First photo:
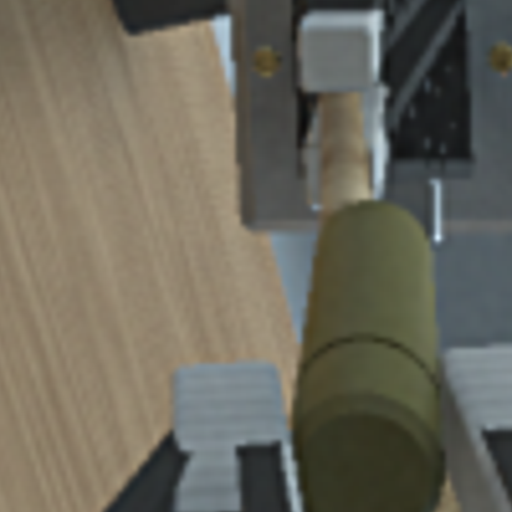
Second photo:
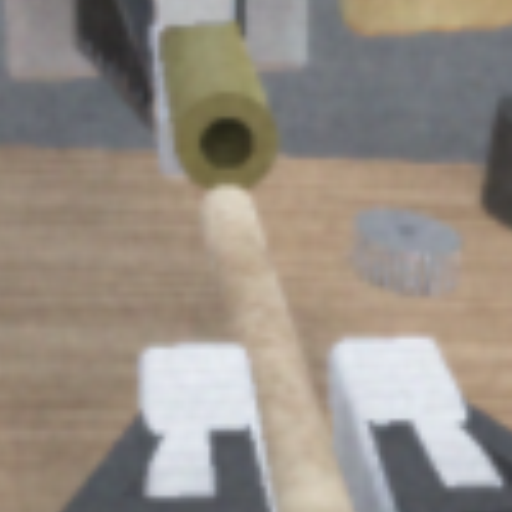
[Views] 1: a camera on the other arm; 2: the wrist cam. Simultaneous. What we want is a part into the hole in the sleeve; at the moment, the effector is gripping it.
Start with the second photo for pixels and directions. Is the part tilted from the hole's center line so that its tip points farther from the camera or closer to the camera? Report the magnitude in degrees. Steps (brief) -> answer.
If it were straight, the part would be seen about 21° from end-on
It's seen about 25° from end-on
Its rear end leans 25 - 21 = 4° farther from the camera, so its tip points closer to the camera
=> 4° closer
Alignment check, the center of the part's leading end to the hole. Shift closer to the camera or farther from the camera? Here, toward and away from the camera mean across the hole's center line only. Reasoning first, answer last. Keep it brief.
The second photo: tip at (225, 209), hole at (226, 143)
The first photo: tip at (347, 228), hole at (373, 257)
Let g be the gap along the axis, d the offset away from the second photo's camera, and s the offset to the right in the second photo
s ≈ -1.6 mm
In the second photo it looks 5.4 mm out along the axis: 0.33 g + 0.94 d + 0.02 s = 5.4
In the first photo it looks -2.4 mm across the axis (right is positive): -0.99 d + 0.13 s = -2.4
Solving: g = 10.2 mm, d = 2.2 mm
=> Closer
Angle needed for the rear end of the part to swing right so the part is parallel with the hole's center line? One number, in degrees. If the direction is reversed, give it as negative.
-1
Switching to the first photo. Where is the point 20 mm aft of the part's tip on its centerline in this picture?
(343, 155)
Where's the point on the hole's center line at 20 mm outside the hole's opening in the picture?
(376, 181)
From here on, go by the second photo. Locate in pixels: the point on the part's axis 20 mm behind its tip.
(257, 321)
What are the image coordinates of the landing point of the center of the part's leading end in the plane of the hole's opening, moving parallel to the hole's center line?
(216, 170)
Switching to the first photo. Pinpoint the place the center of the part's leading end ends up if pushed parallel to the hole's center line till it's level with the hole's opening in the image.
(343, 270)
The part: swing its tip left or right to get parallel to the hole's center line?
Left
